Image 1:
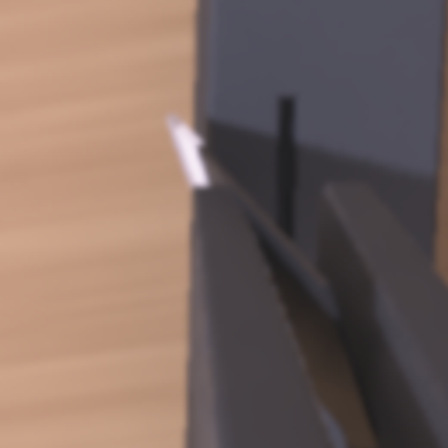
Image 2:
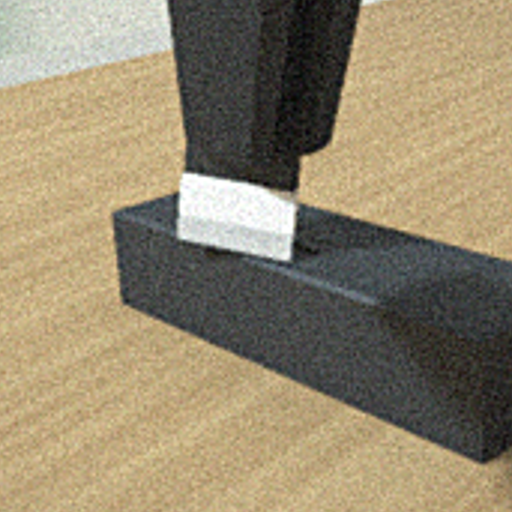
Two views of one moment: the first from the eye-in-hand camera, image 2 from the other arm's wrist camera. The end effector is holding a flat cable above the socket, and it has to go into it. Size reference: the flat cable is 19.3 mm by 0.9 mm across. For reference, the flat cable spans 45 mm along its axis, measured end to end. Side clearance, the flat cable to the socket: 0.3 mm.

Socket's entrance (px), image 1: [285, 194]
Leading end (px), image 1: [200, 199]
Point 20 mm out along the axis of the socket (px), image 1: [313, 265]
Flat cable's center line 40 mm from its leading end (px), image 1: [337, 363]
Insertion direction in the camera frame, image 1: [0.02, -0.20, 0.98]
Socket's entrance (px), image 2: [276, 239]
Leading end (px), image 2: [233, 249]
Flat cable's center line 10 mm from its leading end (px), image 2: [239, 182]
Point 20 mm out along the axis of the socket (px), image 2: [268, 112]
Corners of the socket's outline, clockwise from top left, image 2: [231, 227], [239, 224], [324, 251], [316, 254]
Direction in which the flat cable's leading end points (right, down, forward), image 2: [-0.10, 0.98, 0.15]
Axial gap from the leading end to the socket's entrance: 1.0 mm
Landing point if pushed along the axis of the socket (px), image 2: [234, 255]
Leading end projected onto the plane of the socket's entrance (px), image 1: [199, 196]
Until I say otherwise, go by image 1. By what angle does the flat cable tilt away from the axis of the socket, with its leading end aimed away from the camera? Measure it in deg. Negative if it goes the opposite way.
-4
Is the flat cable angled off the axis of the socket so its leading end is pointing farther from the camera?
No
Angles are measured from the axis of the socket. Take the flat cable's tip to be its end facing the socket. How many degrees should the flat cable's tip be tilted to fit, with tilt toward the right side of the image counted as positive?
11°
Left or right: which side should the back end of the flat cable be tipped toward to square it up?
Left
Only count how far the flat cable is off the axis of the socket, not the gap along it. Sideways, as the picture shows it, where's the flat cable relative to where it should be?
Too far left
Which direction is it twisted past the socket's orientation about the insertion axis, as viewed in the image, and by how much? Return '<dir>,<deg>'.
counterclockwise,20
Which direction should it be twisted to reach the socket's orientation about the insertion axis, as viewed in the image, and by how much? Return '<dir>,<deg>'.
clockwise,20
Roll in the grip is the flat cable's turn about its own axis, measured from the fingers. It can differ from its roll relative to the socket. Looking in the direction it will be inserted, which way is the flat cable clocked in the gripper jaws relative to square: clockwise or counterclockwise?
Counterclockwise
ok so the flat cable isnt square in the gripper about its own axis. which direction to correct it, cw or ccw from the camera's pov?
cw
